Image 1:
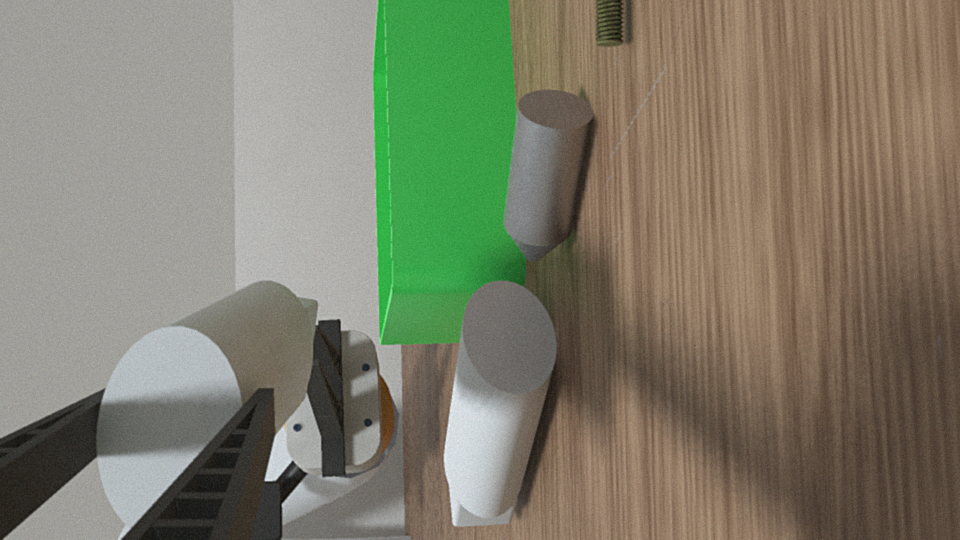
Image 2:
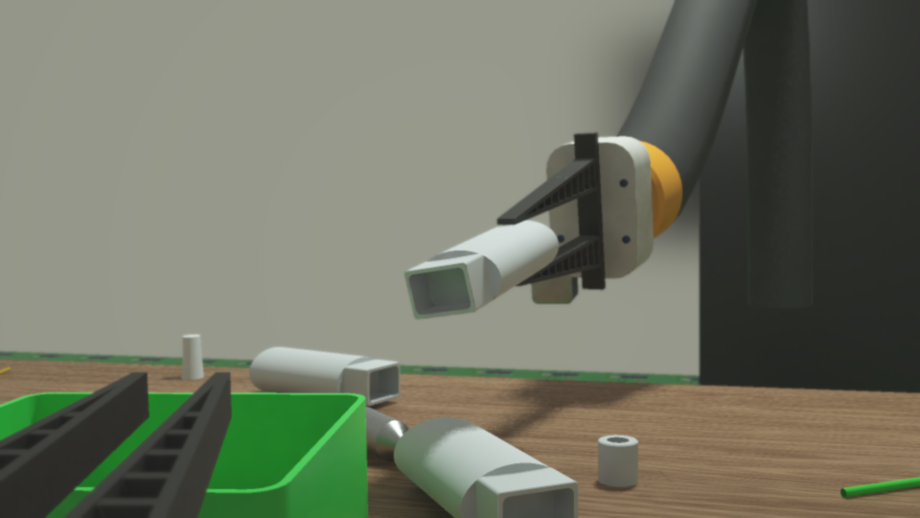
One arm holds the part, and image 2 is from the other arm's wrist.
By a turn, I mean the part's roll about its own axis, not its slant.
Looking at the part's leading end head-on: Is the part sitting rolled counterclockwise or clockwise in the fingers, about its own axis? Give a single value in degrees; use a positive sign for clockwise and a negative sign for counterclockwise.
-9

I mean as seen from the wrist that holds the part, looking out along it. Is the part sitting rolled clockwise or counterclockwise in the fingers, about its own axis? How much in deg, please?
clockwise, 9°

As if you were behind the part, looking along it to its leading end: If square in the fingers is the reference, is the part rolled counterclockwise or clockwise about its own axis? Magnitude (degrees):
clockwise, 9°
